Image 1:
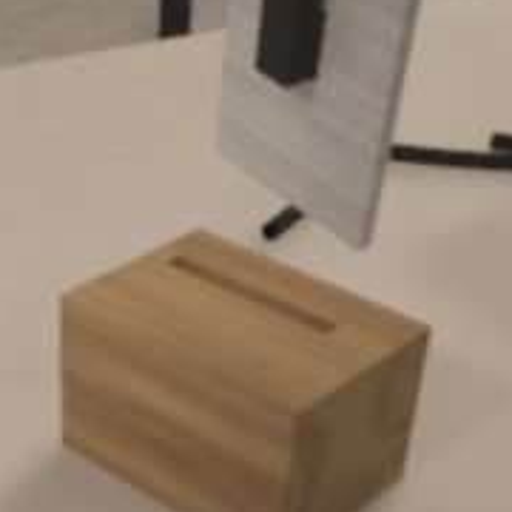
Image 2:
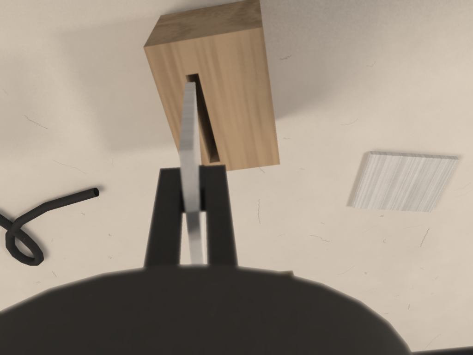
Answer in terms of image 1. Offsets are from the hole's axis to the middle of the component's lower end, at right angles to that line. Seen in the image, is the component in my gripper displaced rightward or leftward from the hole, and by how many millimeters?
Rightward, 7 mm

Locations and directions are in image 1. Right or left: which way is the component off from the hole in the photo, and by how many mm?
Right, 7 mm

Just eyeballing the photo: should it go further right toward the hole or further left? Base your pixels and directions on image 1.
It should go further left.

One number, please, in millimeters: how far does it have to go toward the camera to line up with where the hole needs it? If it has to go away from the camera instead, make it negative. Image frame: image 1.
-6 mm

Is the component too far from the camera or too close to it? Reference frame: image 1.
Too close to the camera, by 6 mm.

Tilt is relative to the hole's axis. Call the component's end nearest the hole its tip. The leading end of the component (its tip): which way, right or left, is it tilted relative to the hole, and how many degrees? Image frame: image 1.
Left, 2°

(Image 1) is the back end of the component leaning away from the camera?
no

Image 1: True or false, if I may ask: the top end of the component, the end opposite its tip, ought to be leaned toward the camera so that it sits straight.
False

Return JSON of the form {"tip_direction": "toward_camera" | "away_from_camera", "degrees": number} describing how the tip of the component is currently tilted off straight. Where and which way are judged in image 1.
{"tip_direction": "away_from_camera", "degrees": 10}

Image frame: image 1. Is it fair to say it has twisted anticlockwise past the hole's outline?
No

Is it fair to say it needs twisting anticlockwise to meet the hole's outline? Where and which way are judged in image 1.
Yes
